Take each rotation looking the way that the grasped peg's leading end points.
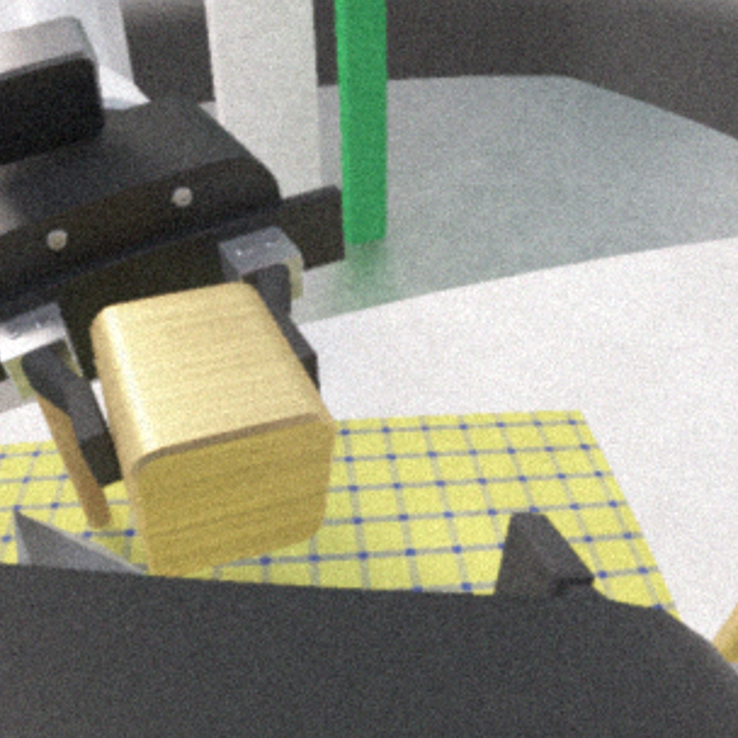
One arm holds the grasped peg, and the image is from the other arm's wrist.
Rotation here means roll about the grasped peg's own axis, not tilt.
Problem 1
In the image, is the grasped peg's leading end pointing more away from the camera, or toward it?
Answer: Toward
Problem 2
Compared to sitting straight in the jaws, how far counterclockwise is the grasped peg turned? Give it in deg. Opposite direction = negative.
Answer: 8
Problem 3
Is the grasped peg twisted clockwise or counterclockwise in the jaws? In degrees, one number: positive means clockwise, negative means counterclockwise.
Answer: -8
